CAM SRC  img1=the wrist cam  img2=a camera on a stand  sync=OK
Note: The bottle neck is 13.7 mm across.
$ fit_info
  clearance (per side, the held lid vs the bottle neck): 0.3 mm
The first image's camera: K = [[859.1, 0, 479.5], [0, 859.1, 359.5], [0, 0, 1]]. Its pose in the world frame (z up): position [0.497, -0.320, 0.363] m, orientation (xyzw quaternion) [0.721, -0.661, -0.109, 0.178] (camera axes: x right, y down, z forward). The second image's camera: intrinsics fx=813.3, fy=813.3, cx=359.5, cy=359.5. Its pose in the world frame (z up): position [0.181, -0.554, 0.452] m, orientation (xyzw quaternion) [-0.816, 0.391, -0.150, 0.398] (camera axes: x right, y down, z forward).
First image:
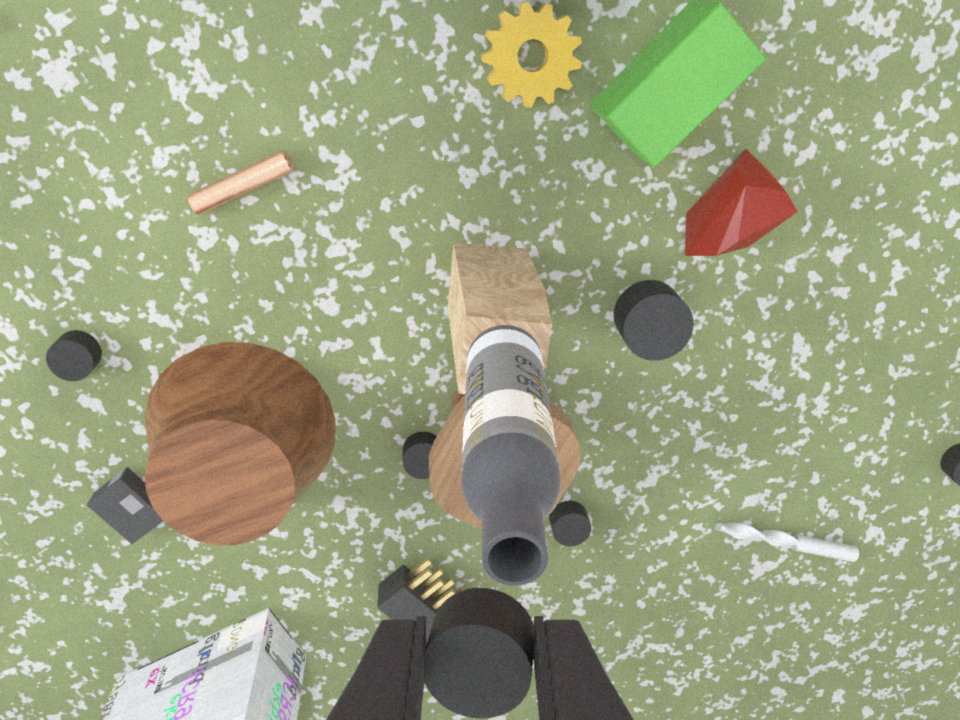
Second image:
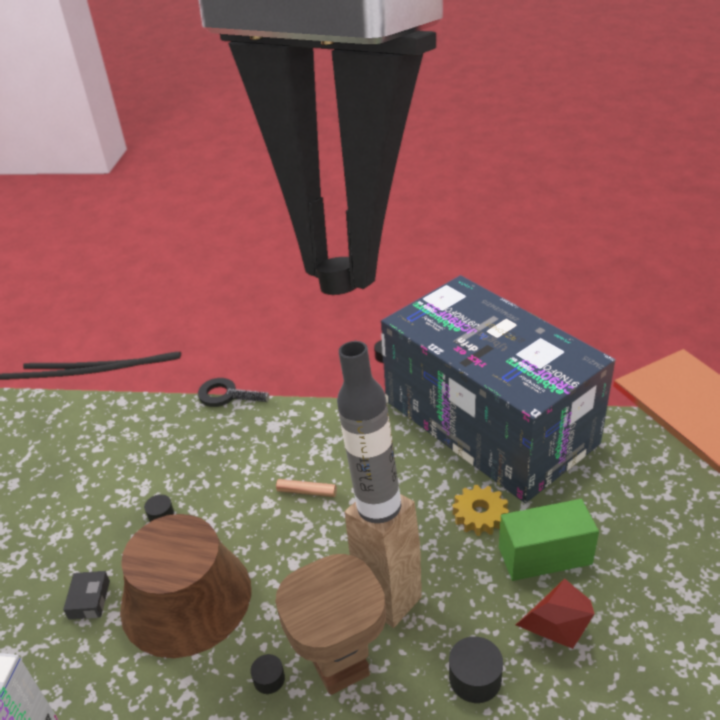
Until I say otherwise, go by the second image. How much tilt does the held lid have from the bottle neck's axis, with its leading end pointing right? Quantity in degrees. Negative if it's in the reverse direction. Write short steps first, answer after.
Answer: Leading end at (340, 287)
10 mm back along its center line: (336, 266)
If it were straight, that would be at (336, 267)
The difference has a component of 0.4 px left
At about 2.26 px/mm, that's 0.4 / 2.26 = 0.2 mm
Its back end leans asin(0.2 / 10) = 1° that way, so its leading end points right
So: 1
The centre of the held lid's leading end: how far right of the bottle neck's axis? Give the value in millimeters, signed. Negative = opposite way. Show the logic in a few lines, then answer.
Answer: Leading end at (340, 287), bottle neck at (352, 349)
Gap along the axis ≈ 28.7 mm
Pushed straight on, it lands at (349, 338)
Its miss has a component of 2.1 px left
Scale that way ≈ 2.15 px/mm
Offset = 2.1 / 2.15 = 1.0 mm
So: -1.0
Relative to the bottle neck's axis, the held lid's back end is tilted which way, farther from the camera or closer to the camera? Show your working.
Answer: If it were straight, the held lid would be seen about 59° from end-on
It's seen about 68° from end-on
Its back end leans 68 - 59 = 9° farther from the camera, so its leading end points closer to the camera
So: farther
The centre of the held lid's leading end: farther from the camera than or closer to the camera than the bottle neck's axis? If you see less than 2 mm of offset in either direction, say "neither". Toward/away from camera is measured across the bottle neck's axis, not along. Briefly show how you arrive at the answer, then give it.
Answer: The second image: leading end at (340, 287), bottle neck at (352, 349)
The first image: leading end at (483, 631), bottle neck at (515, 559)
Let g be the gap along the axis, d the offset away from the second image's camera, and s the offset to the right in the second image
s ≈ -1.0 mm
In the second image it looks 28.4 mm out along the axis: 0.82 g + 0.58 d = 28.4
In the first image it looks 11.9 mm out along the axis: 0.59 g - 0.64 d - 0.49 s = 11.9
Solving: g = 28.6 mm, d = 8.5 mm
So: farther
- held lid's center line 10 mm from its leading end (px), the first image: (477, 668)
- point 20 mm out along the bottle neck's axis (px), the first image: (518, 625)
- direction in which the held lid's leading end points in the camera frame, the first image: [0.11, -0.30, 0.95]
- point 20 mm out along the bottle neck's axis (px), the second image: (346, 313)
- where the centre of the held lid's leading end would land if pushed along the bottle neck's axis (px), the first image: (484, 535)
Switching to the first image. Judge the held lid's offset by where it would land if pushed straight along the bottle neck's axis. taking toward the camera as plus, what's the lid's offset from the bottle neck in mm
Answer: +6.1 mm
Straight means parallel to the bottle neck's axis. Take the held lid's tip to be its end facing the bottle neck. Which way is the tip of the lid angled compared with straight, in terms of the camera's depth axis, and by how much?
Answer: Away from the camera, 6°
